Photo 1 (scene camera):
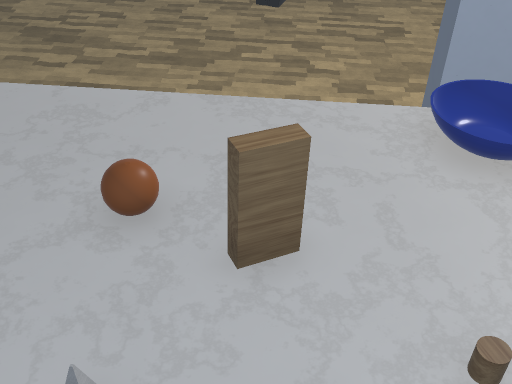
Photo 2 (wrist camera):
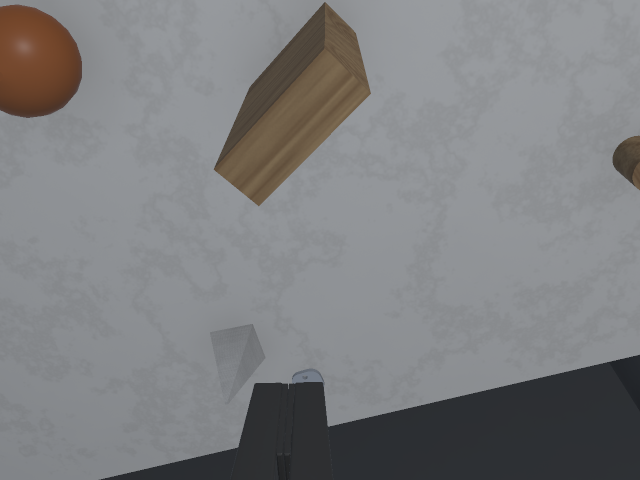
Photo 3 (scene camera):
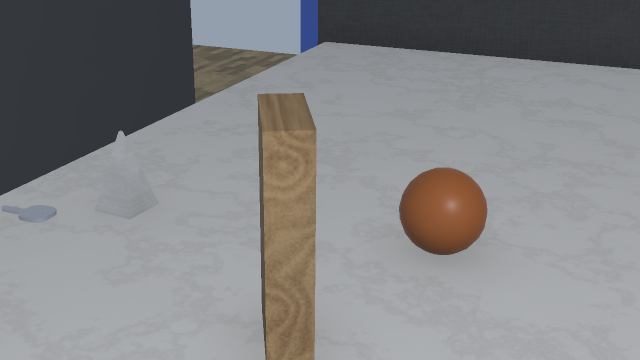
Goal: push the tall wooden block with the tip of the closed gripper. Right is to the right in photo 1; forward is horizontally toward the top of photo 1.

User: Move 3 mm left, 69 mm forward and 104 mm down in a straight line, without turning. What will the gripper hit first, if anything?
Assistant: Nothing
